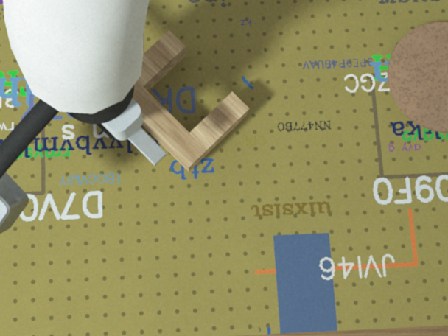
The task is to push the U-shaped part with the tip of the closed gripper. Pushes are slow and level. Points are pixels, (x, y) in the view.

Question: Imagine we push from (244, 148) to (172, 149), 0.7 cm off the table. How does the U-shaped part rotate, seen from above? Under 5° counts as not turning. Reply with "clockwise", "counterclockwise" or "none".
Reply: clockwise
